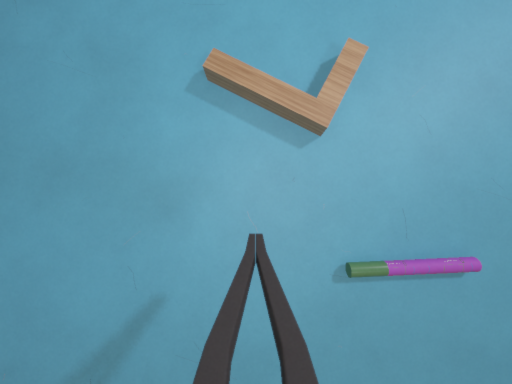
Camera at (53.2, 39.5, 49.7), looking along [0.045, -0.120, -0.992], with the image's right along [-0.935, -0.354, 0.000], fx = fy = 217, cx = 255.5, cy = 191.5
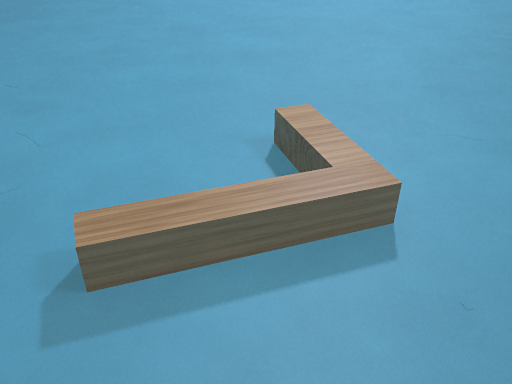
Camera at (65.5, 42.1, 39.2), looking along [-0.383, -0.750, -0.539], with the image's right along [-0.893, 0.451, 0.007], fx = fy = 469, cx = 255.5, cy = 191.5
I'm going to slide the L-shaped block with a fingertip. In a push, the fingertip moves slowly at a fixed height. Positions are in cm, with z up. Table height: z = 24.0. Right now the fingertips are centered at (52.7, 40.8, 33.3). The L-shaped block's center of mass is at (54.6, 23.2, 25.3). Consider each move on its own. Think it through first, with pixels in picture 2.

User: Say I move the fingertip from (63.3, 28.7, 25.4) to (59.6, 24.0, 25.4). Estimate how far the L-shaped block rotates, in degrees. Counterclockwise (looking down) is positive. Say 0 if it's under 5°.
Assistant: Center of mass: (275, 190)
Path: (148, 309) to (194, 221)
Looking along the push, its line passes 3.5 cm left of the center of mass.
Pushing on the left turns it clockwise.
Answer: -12

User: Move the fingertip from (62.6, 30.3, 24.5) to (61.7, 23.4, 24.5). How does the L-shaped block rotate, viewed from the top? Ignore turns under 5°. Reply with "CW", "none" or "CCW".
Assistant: Center of mass: (275, 190)
Path: (180, 347) to (151, 240)
Looking along the push, its line passes 7.1 cm left of the center of mass.
Pushing on the left turns it clockwise.
Answer: CW

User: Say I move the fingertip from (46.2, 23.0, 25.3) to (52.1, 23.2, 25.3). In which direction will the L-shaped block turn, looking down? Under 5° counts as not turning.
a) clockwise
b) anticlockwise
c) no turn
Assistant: Center of mass: (275, 190)
Path: (391, 156) to (313, 180)
Looking along the push, its line passes 0.2 cm left of the center of mass.
That leaves almost no lever to turn it.
Answer: c

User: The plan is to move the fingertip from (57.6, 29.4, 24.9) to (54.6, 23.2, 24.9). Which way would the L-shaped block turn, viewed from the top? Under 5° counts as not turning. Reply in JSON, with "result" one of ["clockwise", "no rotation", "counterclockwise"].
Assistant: Center of mass: (275, 190)
Path: (283, 285) to (274, 197)
Looking along the push, its line passes 0.1 cm left of the center of mass.
That leaves almost no lever to turn it.
Answer: {"result": "no rotation"}

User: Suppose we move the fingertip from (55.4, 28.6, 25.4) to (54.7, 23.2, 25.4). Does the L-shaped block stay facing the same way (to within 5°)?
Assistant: Center of mass: (275, 190)
Path: (317, 251) to (273, 190)
Looking along the push, its line passes 0.1 cm left of the center of mass.
That leaves almost no lever to turn it.
Answer: Yes
